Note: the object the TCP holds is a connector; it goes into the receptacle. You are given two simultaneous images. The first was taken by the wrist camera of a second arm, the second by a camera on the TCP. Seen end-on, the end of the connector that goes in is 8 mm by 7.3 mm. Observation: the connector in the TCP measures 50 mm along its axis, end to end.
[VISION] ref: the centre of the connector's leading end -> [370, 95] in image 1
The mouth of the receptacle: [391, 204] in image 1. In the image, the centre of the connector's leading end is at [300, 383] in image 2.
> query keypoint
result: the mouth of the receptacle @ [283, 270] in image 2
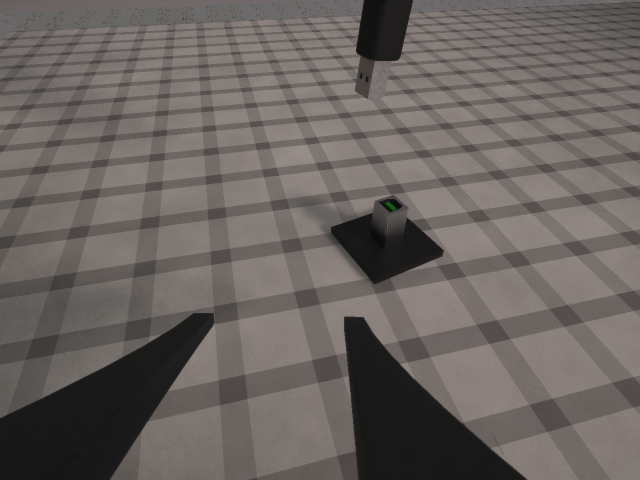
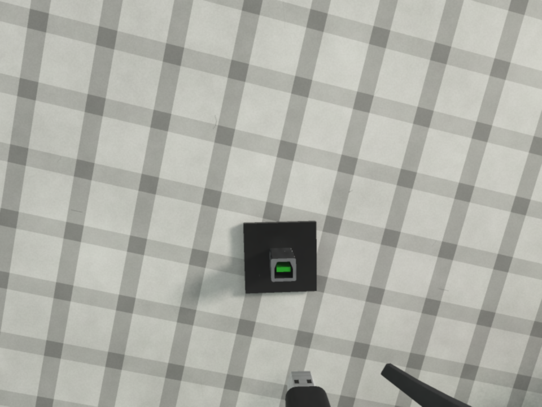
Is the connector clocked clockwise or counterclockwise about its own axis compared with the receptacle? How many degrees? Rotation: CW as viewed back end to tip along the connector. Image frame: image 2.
0.5° clockwise
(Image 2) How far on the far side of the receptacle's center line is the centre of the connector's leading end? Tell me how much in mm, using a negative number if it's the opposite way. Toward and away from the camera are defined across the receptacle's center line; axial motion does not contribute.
17.3
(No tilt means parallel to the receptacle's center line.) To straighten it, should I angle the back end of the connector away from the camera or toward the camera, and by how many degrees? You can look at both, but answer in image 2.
Away from the camera, 7.7 degrees
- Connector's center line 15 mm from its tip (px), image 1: [379, 46]
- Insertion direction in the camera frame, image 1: [-0.01, 0.75, 0.67]
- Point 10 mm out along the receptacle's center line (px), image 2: [285, 277]
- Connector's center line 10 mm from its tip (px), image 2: [305, 404]
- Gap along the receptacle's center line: 51.5 mm
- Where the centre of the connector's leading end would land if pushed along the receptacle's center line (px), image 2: [285, 306]
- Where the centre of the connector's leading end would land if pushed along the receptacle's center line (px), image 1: [358, 216]
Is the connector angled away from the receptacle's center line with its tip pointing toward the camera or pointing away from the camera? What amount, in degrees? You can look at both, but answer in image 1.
5.7° toward
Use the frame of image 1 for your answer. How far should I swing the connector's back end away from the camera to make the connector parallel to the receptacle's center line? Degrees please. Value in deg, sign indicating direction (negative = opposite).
-5.7
